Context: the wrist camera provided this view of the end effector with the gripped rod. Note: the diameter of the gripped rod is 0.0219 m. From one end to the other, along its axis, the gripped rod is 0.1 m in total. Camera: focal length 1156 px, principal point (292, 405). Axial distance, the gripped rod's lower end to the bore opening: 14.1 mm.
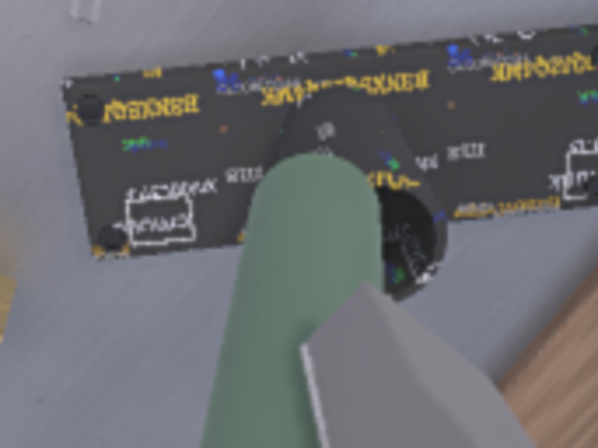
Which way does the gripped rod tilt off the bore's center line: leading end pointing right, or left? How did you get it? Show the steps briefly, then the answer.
Leading end at (315, 215)
50 mm back along its center line: (303, 355)
If it were straight, that would be at (357, 358)
The difference has a component of 49.5 px left
At about 7.54 px/mm, that's 49.5 / 7.54 = 6.6 mm
Its rear end leans asin(6.6 / 50) = 8° that way, so its leading end points right
So: right
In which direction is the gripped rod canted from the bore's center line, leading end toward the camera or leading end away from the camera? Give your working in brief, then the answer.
Leading end at (315, 215)
50 mm back along its center line: (303, 355)
If it were straight, that would be at (357, 358)
The difference has a component of 18.4 px toward the camera
At about 6.56 px/mm, that's 18.4 / 6.56 = 2.8 mm
Its rear end leans asin(2.8 / 50) = 3° that way, so its leading end points away from the camera
So: away
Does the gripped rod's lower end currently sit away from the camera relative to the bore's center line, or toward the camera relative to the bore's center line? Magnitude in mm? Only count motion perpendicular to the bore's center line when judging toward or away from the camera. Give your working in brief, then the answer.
Leading end at (315, 215), bore at (377, 243)
Gap along the axis ≈ 14.1 mm
Pushed straight in, it lands at (306, 186)
Its miss has a component of 78.3 px toward the camera
Scale that way ≈ 5.07 px/mm
Offset = 78.3 / 5.07 = 15.4 mm
So: 15.4 mm toward
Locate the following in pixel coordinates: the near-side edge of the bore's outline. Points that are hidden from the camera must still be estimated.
(359, 190)
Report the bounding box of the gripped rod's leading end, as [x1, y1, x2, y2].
[250, 153, 379, 274]
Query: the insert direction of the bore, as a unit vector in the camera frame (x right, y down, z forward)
[-0.10, -0.52, 0.85]
